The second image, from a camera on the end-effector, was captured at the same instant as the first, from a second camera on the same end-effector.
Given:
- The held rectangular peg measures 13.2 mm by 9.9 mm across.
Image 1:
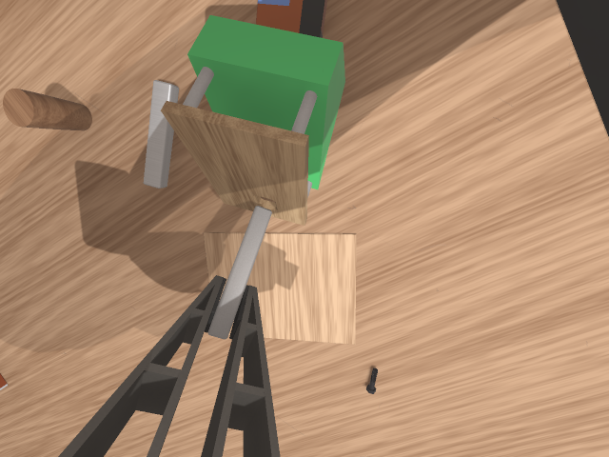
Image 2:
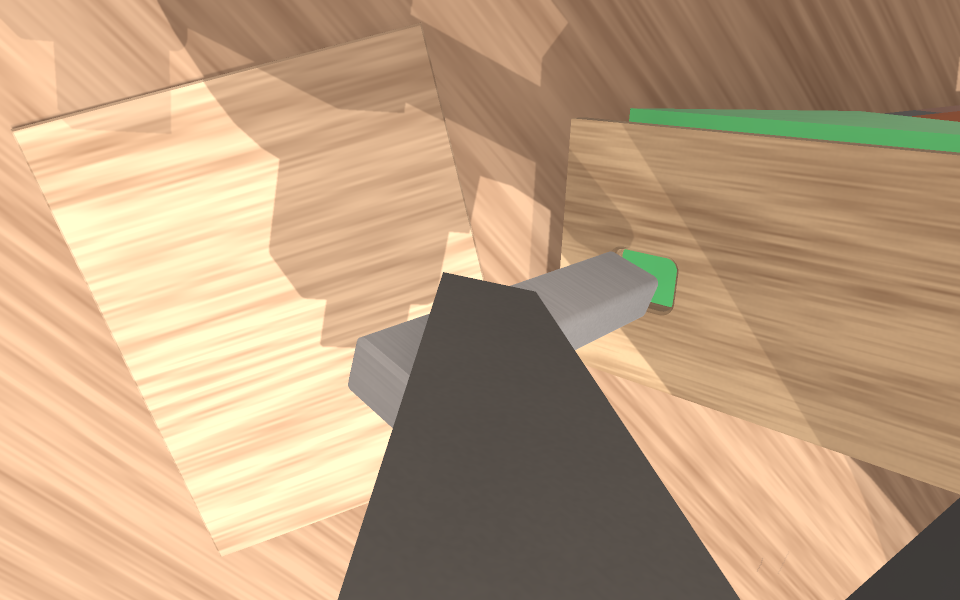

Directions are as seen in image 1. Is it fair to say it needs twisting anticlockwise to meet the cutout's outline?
Yes

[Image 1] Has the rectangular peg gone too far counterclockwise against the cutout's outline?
No

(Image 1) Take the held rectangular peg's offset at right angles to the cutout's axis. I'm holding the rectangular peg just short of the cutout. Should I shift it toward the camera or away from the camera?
I should shift it toward the camera.
